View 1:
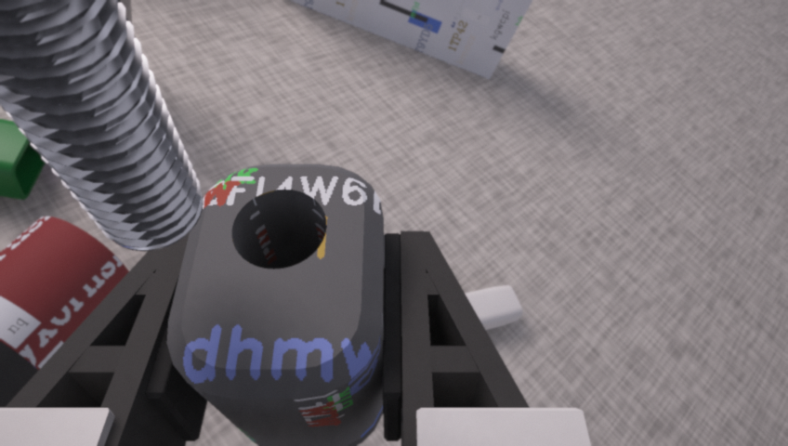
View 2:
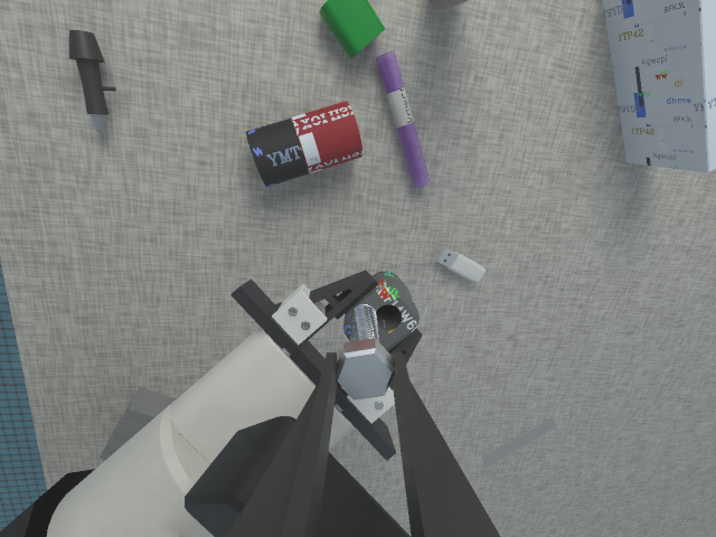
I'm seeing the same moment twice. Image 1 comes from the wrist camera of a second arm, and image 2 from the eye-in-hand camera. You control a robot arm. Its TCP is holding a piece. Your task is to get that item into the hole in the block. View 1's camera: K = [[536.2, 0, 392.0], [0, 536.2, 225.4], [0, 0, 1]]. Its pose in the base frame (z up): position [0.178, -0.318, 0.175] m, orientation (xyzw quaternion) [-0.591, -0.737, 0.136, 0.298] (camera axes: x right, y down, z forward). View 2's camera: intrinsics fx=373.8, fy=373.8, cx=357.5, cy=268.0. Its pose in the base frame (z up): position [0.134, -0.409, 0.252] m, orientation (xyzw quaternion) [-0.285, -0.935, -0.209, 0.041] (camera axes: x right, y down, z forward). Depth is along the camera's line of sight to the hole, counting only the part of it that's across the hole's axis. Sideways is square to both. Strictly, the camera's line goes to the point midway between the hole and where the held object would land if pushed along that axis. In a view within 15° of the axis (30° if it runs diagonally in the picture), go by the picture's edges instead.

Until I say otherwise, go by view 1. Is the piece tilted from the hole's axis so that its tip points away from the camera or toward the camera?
away
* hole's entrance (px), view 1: (279, 227)
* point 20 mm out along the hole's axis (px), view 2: (391, 335)
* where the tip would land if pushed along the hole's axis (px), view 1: (188, 261)
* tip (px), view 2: (364, 315)
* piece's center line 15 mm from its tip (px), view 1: (91, 105)
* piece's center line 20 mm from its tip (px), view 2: (364, 339)
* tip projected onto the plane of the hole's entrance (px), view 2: (364, 307)
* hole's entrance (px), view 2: (388, 317)
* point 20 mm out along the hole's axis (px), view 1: (239, 107)

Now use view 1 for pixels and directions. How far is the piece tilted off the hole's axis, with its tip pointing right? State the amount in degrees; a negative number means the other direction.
-2

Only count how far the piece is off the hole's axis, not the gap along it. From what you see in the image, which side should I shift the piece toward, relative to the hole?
The right
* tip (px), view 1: (153, 209)

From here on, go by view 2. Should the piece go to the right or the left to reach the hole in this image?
The right

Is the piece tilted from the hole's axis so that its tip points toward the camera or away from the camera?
toward

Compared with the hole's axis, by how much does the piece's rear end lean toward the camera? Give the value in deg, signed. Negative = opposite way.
-6
